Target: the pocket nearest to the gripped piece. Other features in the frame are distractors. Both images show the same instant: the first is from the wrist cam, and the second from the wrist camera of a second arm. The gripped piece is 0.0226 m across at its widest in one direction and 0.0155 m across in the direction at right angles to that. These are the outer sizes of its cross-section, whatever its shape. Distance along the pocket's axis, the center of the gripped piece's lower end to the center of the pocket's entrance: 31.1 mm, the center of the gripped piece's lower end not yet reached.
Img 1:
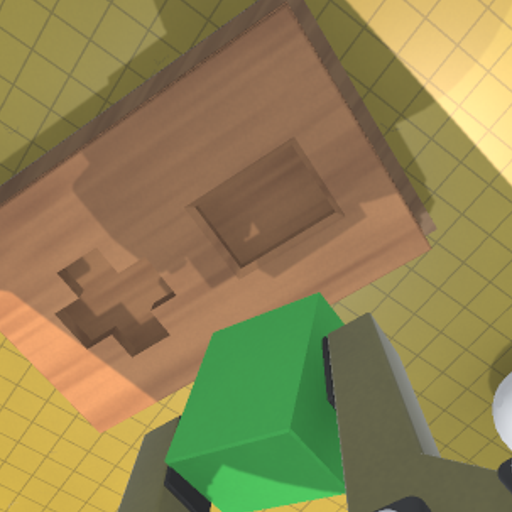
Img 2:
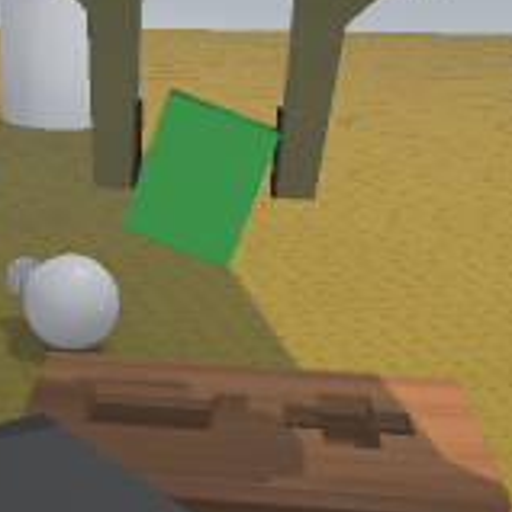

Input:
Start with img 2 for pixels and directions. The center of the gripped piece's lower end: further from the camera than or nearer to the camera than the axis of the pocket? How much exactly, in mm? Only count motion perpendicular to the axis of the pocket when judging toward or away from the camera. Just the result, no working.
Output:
Further, 13 mm
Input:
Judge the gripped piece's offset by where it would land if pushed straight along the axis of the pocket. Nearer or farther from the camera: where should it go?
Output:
nearer
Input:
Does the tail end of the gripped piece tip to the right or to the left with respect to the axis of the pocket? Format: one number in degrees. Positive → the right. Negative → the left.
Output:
+17
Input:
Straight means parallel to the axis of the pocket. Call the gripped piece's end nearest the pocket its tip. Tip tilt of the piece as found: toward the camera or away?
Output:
As found, the tip is tilted 6° toward the camera.
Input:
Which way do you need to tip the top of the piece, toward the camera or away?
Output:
toward
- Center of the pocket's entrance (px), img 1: (265, 212)
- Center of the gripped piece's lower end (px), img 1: (289, 341)
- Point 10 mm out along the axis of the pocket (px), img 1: (263, 229)
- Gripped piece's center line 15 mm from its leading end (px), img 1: (272, 409)
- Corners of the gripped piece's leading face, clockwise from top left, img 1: (213, 331), (319, 290), (367, 351), (263, 384)
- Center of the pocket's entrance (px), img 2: (150, 405)
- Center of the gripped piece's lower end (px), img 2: (175, 242)
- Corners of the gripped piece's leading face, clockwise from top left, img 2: (126, 217), (226, 254), (227, 269), (120, 229)
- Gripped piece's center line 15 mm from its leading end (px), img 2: (201, 171)
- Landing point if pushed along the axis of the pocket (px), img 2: (167, 381)
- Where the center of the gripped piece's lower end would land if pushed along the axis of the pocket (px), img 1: (288, 266)
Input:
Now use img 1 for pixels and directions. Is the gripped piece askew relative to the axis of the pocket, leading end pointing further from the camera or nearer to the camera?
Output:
Nearer
